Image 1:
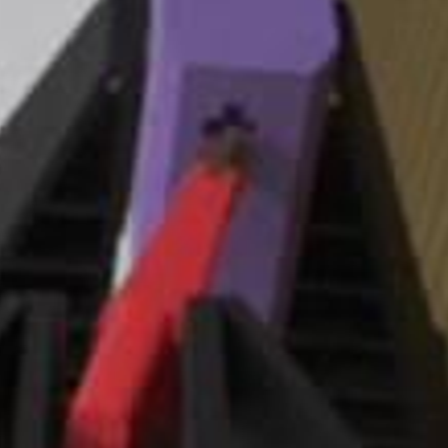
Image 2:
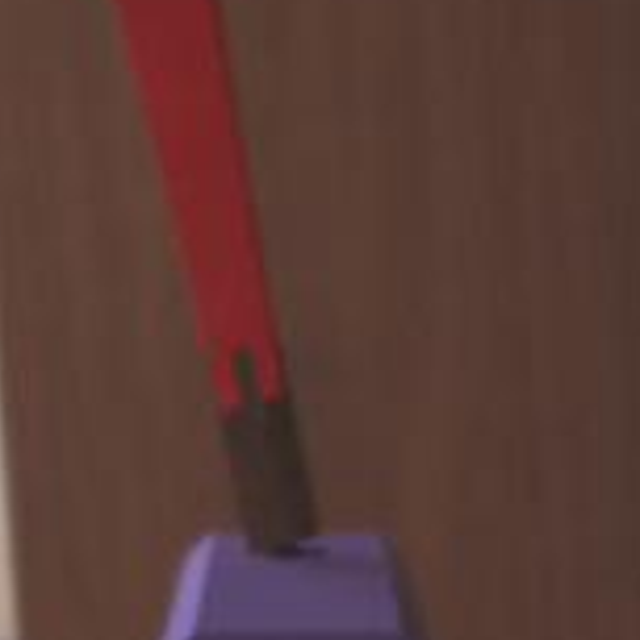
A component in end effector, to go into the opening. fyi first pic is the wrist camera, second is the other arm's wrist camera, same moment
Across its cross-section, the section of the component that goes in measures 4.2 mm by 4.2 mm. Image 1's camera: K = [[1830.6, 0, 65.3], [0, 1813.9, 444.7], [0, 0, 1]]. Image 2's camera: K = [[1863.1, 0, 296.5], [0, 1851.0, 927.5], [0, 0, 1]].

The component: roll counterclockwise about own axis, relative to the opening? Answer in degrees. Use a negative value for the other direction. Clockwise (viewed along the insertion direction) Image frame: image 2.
-4

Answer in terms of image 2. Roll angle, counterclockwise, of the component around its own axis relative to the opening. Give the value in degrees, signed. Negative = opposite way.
-4
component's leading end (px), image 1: (228, 149)
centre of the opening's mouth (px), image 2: (288, 551)
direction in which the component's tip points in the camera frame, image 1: [0.23, -0.51, 0.83]
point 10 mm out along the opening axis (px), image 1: (236, 201)
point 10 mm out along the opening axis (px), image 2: (288, 376)

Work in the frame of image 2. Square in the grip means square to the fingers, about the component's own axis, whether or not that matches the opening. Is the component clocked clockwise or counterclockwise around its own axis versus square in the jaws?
clockwise
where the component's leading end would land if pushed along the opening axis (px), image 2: (285, 556)
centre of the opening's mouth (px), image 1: (232, 129)

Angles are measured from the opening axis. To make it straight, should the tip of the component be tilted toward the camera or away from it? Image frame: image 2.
The tip should be tilted 10° away from the camera.

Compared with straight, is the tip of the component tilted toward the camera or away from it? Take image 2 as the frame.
The tip is tilted 10° toward the camera.

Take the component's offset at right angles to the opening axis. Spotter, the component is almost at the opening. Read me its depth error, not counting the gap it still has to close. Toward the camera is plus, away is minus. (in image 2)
+1.4 mm
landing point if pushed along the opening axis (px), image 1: (228, 144)
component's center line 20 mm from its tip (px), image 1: (183, 253)

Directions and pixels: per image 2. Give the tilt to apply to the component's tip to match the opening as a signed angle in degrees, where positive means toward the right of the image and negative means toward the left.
-12°
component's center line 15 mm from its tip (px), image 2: (228, 279)
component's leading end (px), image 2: (285, 544)
